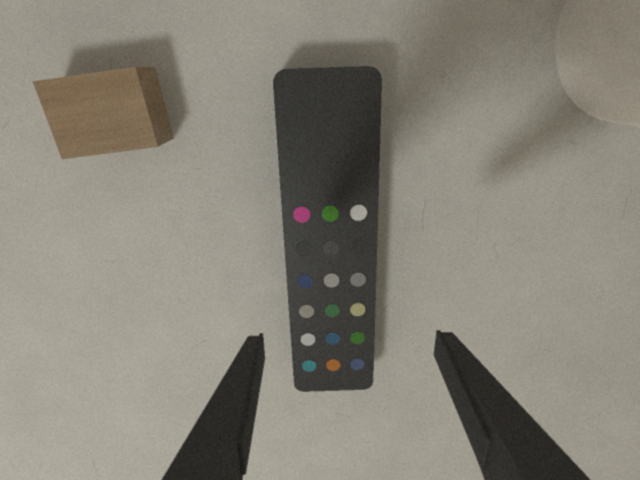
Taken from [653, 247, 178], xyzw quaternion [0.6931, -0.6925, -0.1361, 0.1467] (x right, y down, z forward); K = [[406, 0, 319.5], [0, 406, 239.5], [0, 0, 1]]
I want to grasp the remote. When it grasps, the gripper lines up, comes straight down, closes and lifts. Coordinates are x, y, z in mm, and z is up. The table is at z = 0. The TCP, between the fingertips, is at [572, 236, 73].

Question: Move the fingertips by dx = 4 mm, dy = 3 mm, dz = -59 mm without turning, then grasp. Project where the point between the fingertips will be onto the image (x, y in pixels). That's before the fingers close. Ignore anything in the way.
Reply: [331, 253]

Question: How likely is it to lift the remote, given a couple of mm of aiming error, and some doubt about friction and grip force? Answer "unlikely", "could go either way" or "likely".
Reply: could go either way

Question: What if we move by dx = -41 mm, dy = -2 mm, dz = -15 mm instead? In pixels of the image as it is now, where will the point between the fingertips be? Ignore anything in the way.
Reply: [348, 404]

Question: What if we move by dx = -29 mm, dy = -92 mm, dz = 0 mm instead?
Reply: [611, 411]
